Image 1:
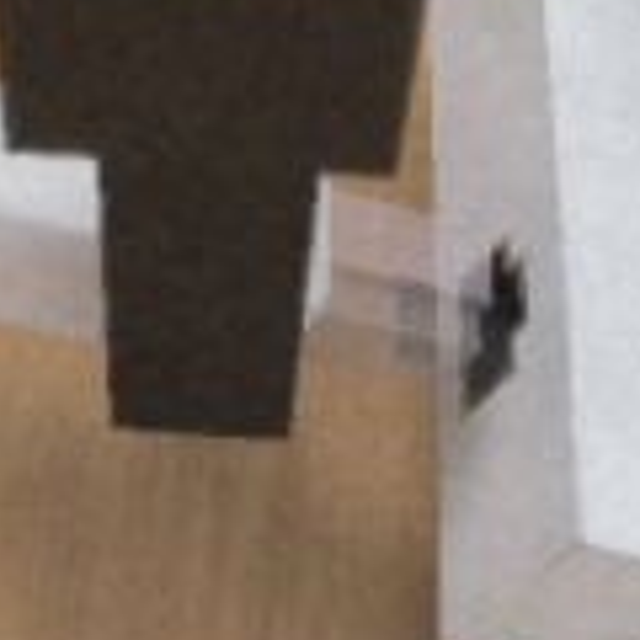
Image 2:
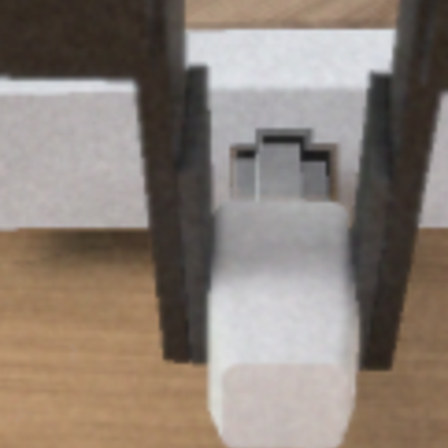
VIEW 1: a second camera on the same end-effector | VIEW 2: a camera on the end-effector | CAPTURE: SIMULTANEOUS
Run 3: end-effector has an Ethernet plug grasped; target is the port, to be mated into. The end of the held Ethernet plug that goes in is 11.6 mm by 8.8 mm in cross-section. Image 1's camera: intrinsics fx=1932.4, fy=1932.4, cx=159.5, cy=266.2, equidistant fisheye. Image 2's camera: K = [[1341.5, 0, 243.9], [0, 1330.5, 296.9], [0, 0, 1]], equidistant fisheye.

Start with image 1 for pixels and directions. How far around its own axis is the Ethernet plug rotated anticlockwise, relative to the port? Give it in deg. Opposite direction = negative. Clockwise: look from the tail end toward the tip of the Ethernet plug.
-3
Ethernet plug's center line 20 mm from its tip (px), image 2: (280, 274)
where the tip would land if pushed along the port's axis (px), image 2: (278, 171)
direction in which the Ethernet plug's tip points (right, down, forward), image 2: [0.01, -0.59, 0.80]
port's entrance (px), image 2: (284, 173)
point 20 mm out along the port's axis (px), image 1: (263, 261)
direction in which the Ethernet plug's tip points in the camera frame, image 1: [0.93, 0.22, 0.29]

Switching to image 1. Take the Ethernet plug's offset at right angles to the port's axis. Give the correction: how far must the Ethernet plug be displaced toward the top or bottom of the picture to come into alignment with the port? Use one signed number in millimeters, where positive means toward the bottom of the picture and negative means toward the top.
+0.8 mm
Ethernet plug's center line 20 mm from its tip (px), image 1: (232, 251)
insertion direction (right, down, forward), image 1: [0.92, 0.26, 0.28]
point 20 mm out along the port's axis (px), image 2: (280, 262)
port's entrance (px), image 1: (486, 325)
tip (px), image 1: (459, 307)
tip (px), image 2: (277, 182)
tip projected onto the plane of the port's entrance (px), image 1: (487, 315)
